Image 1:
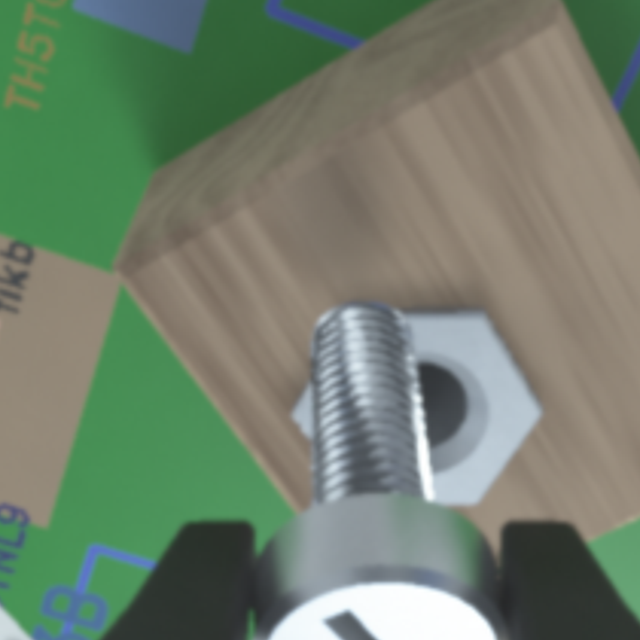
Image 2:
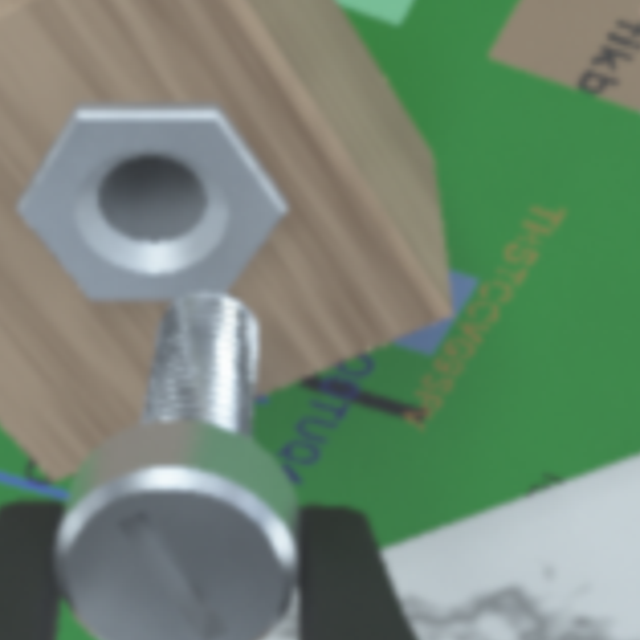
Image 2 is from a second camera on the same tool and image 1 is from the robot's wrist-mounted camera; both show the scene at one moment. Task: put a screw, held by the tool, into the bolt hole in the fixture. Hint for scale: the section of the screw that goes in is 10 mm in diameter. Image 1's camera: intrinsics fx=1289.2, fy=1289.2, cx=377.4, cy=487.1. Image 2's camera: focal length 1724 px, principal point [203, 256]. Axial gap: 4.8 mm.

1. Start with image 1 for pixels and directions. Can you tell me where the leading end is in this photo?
[362, 339]
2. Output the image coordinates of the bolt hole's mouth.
[417, 415]
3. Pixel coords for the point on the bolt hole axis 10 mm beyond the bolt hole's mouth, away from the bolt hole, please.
[420, 466]
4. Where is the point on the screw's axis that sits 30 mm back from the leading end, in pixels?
[375, 573]
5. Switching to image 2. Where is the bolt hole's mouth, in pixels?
[151, 212]
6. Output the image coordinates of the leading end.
[208, 333]
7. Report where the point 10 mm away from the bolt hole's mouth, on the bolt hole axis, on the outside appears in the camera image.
[145, 278]
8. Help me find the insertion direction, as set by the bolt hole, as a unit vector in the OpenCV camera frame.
[0.03, -0.62, 0.78]
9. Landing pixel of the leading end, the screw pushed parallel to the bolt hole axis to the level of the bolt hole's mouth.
[209, 301]
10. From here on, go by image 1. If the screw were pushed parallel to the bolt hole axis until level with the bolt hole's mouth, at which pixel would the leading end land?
[362, 317]
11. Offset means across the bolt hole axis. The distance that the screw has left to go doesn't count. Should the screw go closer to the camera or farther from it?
Farther
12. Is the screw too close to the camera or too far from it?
Too close
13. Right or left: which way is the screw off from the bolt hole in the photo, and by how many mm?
Left, 5 mm
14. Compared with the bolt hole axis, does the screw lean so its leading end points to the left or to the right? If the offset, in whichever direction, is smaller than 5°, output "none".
none
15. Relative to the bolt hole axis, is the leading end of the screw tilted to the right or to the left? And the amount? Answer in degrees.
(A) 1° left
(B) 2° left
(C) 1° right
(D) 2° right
B
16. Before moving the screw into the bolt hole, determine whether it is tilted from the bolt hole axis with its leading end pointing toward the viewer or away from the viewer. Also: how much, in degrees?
Toward, 12°
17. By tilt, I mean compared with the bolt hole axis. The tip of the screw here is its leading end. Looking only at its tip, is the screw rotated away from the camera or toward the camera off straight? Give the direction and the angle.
Toward the camera, 12°
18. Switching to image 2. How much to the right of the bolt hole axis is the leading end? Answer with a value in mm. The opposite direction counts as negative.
6
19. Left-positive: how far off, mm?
-6 mm
